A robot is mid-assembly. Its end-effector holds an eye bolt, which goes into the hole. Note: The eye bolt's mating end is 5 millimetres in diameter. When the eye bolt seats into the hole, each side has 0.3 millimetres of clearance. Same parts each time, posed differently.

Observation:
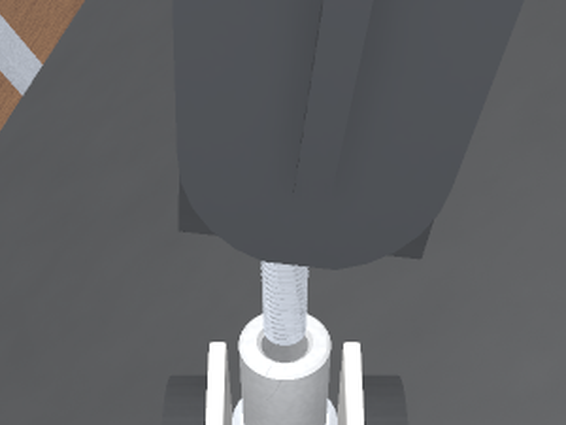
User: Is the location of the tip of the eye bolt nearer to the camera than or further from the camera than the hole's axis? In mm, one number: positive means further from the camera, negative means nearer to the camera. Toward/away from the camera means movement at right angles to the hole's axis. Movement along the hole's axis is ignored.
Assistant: 0
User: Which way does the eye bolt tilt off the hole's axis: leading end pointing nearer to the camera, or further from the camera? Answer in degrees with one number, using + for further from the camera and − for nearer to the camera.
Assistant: 0
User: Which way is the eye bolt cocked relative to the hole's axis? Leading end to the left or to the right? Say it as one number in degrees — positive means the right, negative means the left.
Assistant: 0
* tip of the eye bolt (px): (284, 330)

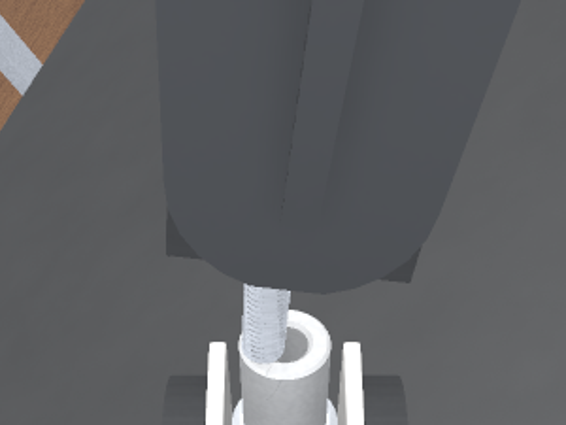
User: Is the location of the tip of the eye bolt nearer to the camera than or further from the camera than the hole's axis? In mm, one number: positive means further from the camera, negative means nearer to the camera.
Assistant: -2
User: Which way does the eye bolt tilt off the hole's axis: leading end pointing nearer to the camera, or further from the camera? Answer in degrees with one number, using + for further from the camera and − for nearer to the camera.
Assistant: 0
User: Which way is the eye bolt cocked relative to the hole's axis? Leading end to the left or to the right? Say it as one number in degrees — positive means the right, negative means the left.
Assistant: -4
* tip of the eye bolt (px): (263, 348)
